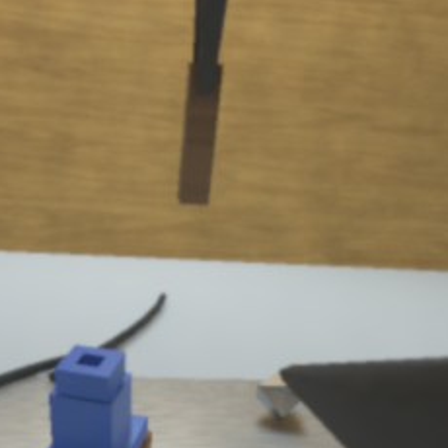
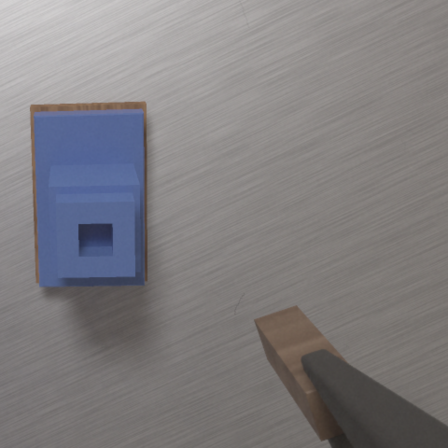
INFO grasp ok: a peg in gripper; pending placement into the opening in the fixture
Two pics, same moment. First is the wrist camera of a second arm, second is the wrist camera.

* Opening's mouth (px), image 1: (90, 360)
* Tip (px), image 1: (192, 202)
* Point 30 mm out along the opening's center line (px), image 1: (89, 280)
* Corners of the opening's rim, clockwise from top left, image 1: (83, 353), (106, 356), (98, 367), (75, 363)
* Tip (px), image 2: (281, 332)
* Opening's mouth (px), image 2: (95, 240)
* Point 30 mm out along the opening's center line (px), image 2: (98, 277)
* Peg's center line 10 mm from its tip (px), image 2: (295, 349)
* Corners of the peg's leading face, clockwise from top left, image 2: (253, 319), (296, 304), (309, 344), (266, 358)
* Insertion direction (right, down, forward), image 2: [0.06, -0.23, 0.97]
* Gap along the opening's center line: 59.1 mm
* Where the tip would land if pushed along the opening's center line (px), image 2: (230, 243)
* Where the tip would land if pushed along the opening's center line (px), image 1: (182, 376)
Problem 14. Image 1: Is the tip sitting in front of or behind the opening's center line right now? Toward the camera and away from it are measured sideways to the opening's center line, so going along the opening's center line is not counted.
In front
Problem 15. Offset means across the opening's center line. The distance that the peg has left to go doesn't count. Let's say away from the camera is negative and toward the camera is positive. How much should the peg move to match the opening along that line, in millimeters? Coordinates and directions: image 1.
-10.8 mm
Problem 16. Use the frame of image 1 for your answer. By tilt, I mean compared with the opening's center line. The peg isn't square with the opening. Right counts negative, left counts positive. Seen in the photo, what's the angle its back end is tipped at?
-2.3°
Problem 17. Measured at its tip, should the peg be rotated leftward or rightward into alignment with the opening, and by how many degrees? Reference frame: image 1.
Rightward, 2.3°
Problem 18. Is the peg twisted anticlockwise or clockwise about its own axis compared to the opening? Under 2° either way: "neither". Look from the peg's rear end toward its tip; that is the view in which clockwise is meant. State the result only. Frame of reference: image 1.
Anticlockwise
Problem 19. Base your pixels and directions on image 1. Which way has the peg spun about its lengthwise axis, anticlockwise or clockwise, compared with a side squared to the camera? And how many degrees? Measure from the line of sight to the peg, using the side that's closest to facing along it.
Hard to tell from this view: probably between 9.0° clockwise and 24.0° anticlockwise. A closer look or another angle would help.
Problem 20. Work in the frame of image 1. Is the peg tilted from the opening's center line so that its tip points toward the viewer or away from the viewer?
Toward
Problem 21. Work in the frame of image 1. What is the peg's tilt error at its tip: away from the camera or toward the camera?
The tip is off by 2.8° toward the camera.
